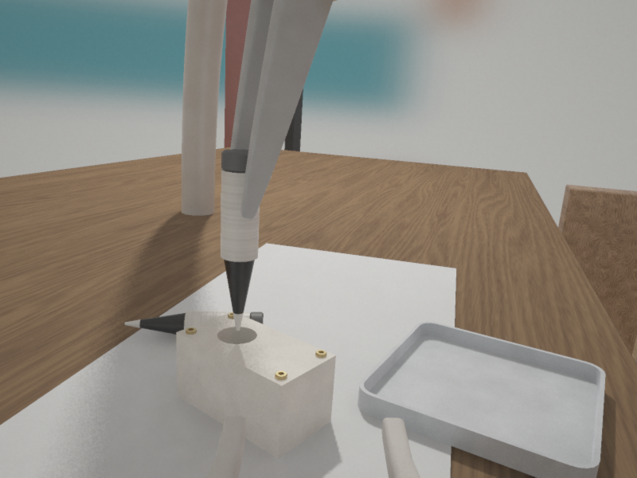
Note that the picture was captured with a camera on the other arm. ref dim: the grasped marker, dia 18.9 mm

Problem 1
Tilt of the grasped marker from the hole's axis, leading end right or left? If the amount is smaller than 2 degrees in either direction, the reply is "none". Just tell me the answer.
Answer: none
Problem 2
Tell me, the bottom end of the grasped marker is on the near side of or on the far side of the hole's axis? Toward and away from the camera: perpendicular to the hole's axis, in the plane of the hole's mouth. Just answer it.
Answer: near side
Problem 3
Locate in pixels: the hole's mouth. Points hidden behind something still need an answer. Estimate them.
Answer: (237, 335)
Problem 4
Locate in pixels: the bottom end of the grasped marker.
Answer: (237, 329)
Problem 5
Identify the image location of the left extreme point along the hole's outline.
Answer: (217, 335)
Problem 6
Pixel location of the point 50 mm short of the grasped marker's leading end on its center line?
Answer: (239, 238)
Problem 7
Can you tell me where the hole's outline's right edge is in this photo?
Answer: (257, 334)
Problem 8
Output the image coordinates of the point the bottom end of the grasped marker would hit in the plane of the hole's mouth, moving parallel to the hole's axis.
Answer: (237, 340)
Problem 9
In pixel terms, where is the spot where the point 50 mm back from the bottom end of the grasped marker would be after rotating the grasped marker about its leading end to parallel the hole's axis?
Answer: (239, 238)
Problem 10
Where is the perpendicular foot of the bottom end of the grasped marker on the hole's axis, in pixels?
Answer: (237, 324)
